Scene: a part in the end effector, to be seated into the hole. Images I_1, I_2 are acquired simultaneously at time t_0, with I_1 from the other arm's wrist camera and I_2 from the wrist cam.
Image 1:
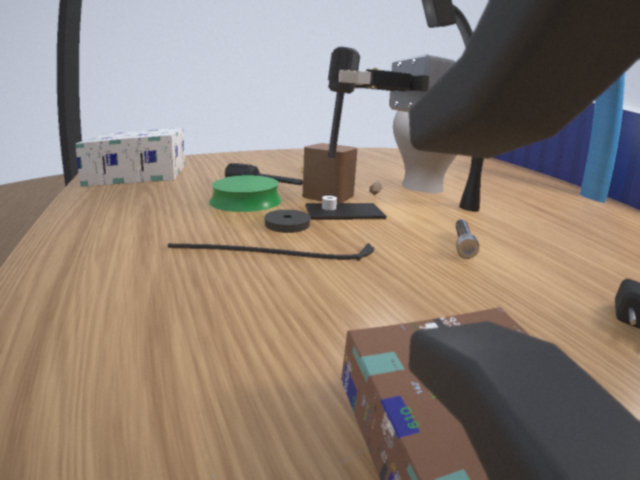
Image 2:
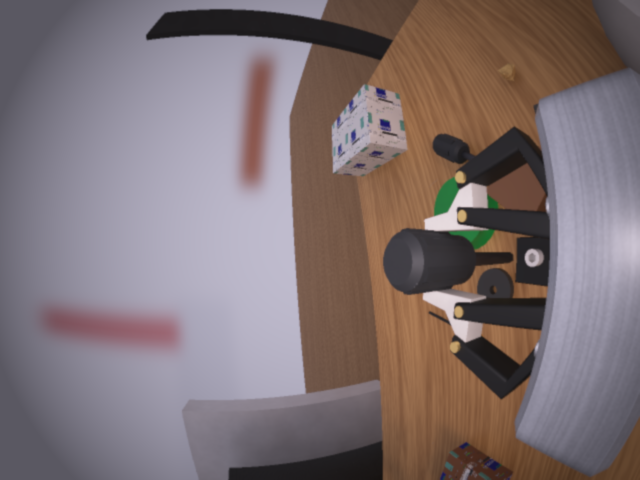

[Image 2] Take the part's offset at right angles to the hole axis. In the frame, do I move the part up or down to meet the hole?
down
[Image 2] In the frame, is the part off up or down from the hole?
up
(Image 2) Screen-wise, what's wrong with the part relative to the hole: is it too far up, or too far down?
It's too far up on the screen.
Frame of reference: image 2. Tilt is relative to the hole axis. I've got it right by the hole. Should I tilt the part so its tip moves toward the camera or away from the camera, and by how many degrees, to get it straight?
Tip toward the camera, 5°
